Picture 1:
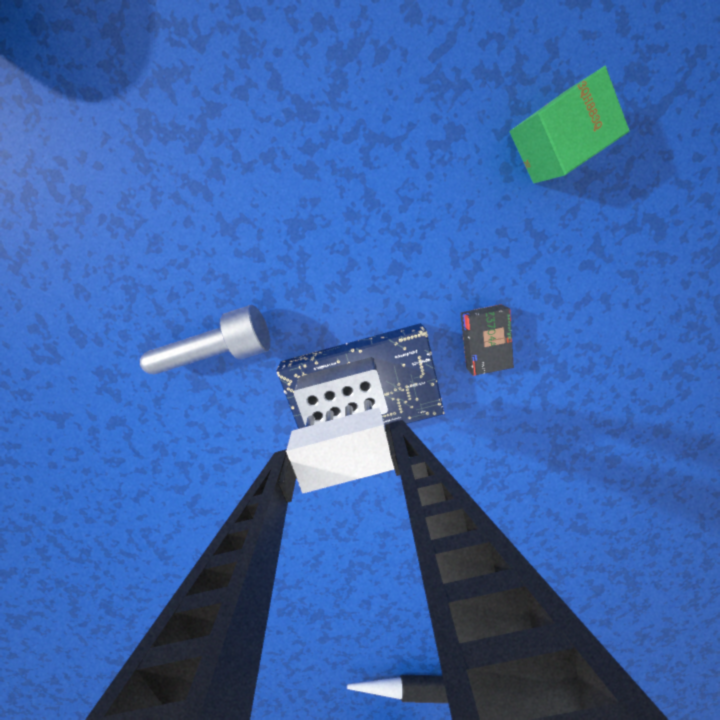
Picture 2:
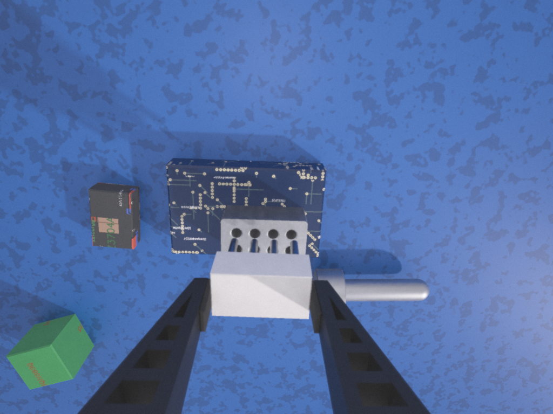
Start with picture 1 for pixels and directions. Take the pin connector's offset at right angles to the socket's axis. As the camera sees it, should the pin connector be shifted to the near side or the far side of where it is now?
the near side

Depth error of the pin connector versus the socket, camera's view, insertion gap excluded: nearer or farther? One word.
farther

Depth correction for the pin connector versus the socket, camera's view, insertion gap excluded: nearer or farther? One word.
nearer

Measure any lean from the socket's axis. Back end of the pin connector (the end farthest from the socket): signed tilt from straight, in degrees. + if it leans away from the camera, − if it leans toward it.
-2.5°
